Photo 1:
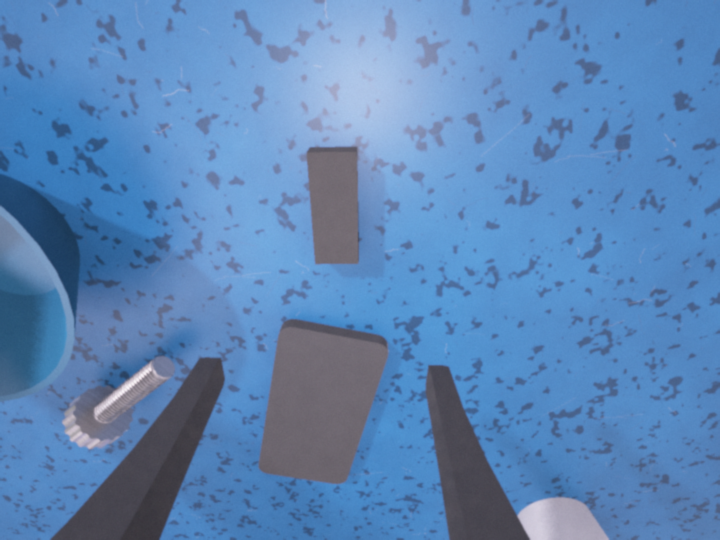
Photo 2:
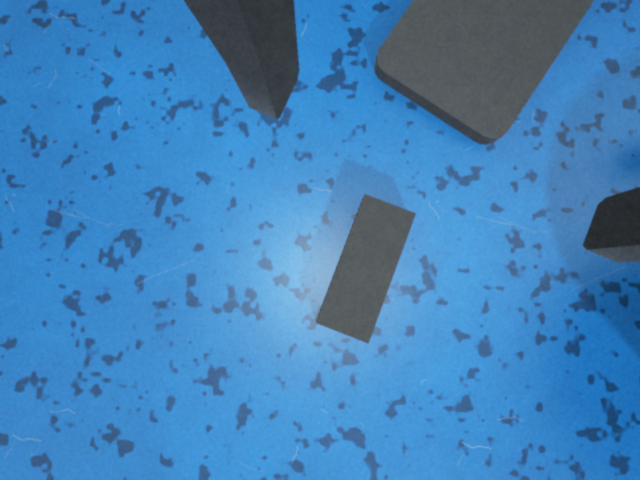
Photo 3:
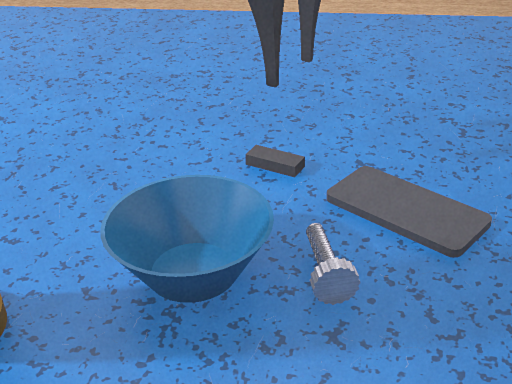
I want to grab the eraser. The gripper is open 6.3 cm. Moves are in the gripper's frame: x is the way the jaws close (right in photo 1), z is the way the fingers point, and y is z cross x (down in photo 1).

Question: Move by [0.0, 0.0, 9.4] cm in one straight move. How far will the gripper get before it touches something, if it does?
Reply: All the way

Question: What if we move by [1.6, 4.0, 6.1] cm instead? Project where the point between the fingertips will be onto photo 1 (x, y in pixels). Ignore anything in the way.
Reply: [370, 346]

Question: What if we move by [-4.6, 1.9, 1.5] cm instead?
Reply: [204, 378]

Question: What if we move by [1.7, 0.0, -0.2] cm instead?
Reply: [379, 378]

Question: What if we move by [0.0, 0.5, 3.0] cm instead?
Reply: [333, 326]

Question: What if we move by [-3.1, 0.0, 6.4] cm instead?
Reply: [270, 270]

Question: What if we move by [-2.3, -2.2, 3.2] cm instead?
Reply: [269, 260]

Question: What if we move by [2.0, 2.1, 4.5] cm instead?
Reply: [381, 337]

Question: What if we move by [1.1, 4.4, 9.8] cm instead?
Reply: [361, 310]
